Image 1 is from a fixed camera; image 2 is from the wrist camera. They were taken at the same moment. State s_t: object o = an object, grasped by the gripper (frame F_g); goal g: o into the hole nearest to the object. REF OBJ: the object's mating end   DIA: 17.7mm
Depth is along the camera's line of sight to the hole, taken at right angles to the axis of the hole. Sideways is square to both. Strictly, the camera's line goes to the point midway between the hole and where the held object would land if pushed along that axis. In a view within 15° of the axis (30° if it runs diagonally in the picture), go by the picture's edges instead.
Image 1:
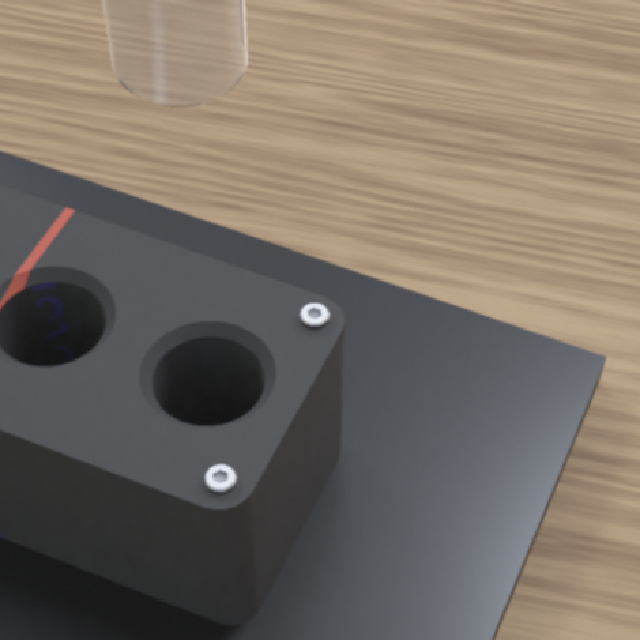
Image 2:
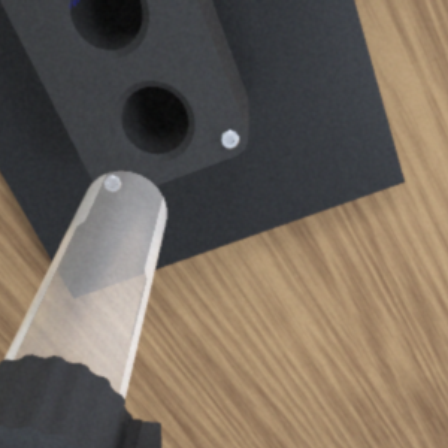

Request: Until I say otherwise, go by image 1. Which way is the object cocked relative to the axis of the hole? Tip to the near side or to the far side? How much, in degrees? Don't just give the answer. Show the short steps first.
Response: If it were straight, the object would be seen about 50° from end-on
It's seen about 50° from end-on
Its tail end leans 50 - 50 = 0°
Answer: 0°
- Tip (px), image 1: (180, 65)
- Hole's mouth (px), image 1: (207, 373)
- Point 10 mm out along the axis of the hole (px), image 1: (203, 336)
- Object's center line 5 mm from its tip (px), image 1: (177, 34)
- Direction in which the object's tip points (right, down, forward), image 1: [-0.06, 0.54, 0.84]
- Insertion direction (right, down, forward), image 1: [-0.05, 0.54, 0.84]
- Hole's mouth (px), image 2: (154, 123)
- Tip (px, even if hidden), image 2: (126, 209)
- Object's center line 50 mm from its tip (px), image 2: (84, 327)
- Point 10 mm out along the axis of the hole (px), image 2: (150, 133)
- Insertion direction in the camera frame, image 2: [-0.02, -0.54, 0.84]
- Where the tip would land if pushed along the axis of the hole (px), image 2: (157, 124)
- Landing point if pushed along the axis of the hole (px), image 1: (212, 371)
